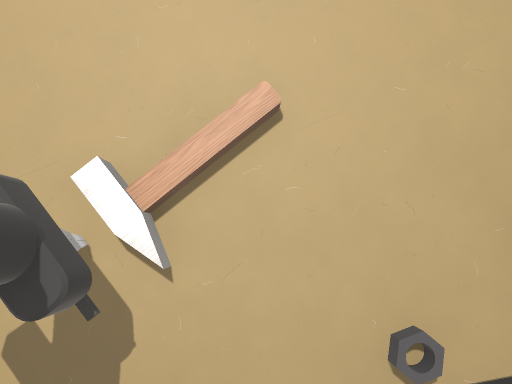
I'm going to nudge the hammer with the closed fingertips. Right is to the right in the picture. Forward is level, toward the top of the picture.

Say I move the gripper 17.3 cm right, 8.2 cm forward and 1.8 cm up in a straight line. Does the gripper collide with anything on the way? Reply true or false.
true
